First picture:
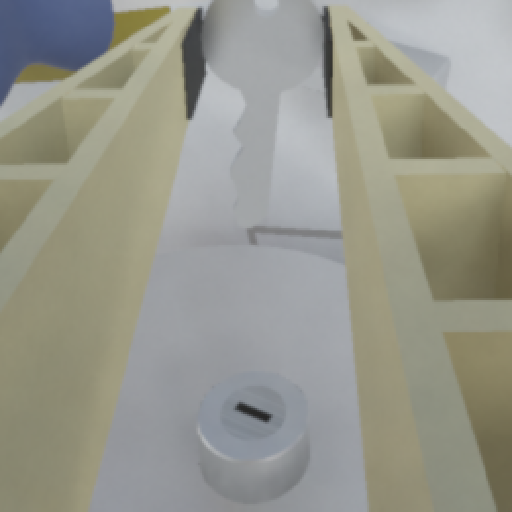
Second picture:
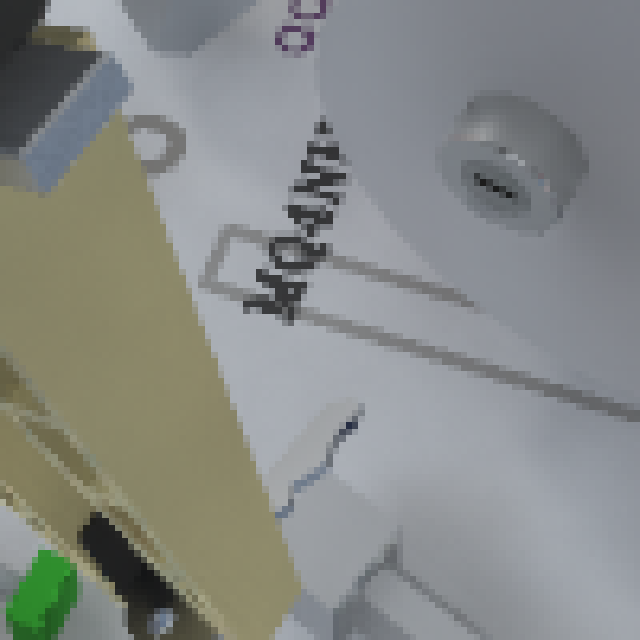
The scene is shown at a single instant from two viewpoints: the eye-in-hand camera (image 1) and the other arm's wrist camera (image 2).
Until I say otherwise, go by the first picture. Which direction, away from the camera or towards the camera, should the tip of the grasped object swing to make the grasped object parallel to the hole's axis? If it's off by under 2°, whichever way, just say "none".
Towards

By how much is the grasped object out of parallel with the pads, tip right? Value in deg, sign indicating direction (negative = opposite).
-7

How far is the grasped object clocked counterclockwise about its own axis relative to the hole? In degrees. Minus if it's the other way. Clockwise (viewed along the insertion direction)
27

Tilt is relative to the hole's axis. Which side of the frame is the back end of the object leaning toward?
Right
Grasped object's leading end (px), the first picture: (245, 223)
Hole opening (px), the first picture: (253, 412)
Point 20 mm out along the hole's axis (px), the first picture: (250, 333)
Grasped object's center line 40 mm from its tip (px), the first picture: (264, 21)
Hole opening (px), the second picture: (495, 187)
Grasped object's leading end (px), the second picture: (356, 403)
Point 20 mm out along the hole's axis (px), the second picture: (436, 279)
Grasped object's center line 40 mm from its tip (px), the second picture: (182, 609)
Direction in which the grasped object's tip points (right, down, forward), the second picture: [0.62, -0.60, 0.51]
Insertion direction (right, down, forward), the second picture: [0.52, -0.65, 0.56]
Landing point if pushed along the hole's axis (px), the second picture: (495, 187)
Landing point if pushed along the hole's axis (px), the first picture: (253, 412)
